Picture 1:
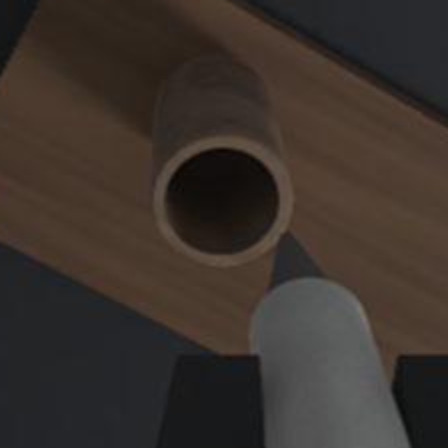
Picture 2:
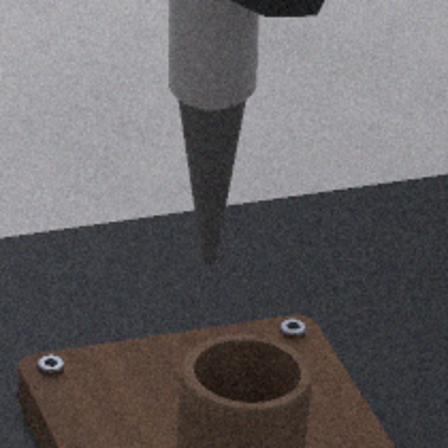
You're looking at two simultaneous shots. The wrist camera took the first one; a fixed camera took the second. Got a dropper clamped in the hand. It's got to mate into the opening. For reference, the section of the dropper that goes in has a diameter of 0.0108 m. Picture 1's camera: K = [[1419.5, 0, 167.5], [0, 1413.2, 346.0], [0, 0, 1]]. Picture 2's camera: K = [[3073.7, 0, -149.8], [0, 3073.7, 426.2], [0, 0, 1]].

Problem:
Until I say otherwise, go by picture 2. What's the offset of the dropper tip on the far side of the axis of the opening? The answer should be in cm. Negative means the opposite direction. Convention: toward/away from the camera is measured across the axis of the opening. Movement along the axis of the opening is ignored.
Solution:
0.35
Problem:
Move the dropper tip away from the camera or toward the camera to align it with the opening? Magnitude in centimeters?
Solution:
0.35 cm toward
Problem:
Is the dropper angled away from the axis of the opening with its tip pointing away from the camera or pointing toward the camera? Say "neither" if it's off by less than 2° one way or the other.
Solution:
away
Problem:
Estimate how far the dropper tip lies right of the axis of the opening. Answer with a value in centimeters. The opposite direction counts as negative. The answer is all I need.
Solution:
-0.75
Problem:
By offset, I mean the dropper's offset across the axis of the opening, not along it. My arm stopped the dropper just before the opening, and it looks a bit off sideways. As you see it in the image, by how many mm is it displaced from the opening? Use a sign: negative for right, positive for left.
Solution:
+7.5 mm
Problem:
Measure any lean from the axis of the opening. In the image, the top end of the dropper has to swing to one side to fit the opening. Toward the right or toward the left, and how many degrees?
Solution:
Toward the right, 3°
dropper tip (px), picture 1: (286, 239)
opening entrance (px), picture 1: (221, 202)
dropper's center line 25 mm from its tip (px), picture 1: (301, 304)
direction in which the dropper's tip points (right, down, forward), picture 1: [0.01, -0.38, 0.92]
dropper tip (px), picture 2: (208, 260)
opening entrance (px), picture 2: (247, 370)
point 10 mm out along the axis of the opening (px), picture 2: (252, 320)
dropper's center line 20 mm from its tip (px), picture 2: (211, 158)
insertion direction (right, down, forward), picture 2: [0.01, 0.79, 0.61]
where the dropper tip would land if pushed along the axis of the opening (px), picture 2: (201, 354)
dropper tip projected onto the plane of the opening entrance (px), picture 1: (277, 190)
